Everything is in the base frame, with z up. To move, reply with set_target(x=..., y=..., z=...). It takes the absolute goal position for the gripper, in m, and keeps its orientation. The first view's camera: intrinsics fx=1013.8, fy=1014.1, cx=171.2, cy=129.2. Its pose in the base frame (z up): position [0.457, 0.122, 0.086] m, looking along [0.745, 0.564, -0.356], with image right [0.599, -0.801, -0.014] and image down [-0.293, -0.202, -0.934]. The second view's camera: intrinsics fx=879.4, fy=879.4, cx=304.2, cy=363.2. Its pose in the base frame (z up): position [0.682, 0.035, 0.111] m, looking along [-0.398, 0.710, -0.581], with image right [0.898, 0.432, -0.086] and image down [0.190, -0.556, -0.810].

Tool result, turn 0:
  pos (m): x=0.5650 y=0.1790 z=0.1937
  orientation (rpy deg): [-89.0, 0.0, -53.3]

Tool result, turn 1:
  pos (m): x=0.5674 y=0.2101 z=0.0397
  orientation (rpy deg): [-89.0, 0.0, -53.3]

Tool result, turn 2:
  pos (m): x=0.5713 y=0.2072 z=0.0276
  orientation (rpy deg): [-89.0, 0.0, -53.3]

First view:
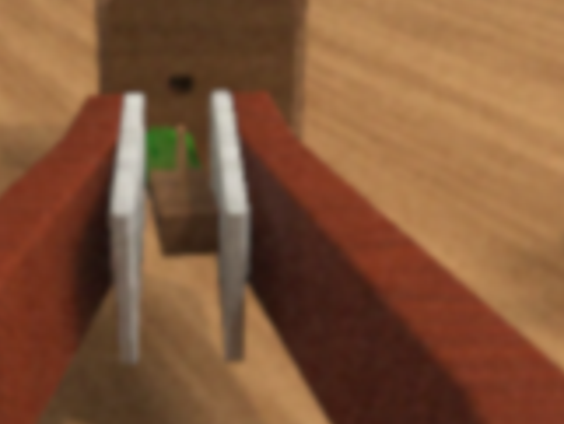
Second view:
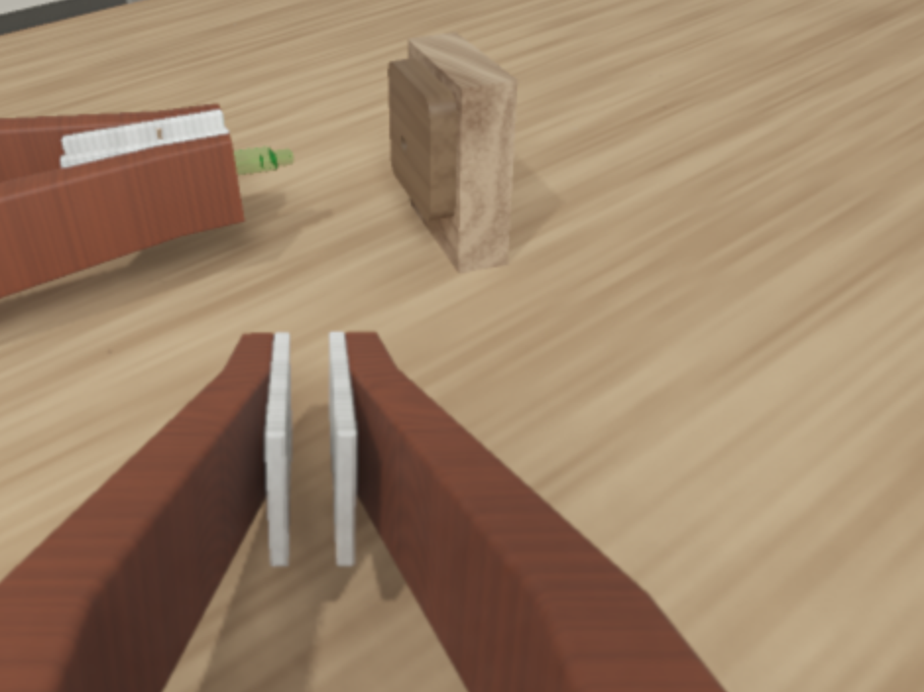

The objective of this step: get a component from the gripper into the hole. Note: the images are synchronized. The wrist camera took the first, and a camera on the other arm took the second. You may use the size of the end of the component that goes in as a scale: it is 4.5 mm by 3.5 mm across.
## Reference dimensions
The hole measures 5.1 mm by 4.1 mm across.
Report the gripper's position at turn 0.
x=0.5650 y=0.1790 z=0.1937
